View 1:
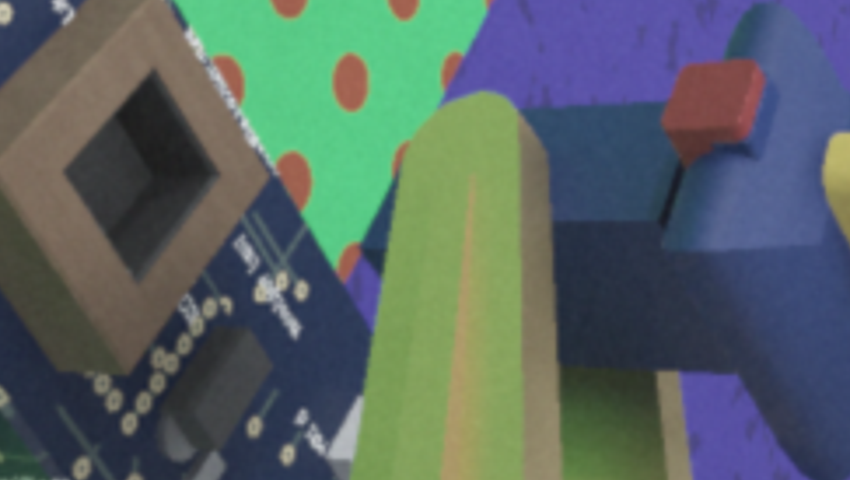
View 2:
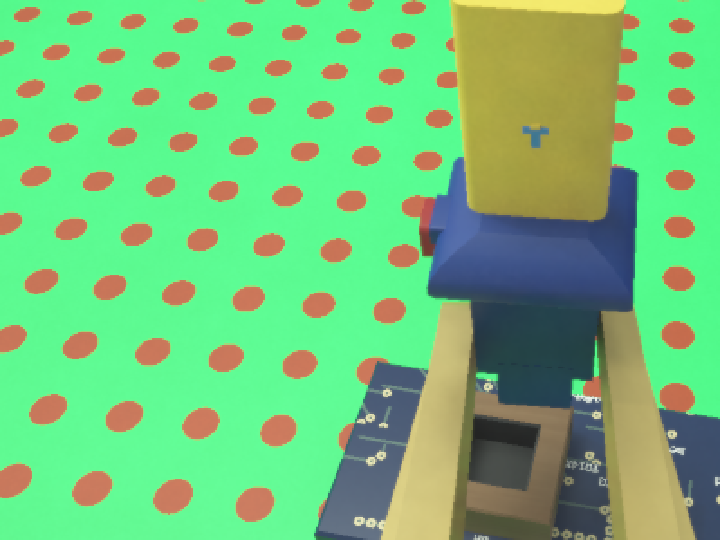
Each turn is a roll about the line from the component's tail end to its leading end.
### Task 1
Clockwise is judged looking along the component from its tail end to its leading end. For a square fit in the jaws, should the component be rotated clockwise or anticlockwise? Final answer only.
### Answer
anticlockwise
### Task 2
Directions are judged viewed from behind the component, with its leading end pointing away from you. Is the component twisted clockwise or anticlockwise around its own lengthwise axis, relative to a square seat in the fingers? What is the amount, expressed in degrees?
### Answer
clockwise, 5°
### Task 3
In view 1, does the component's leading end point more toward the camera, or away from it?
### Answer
away
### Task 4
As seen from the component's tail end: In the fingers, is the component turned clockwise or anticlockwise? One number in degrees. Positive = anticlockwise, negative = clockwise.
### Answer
-5
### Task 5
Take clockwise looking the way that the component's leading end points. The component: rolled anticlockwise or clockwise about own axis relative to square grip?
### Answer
clockwise
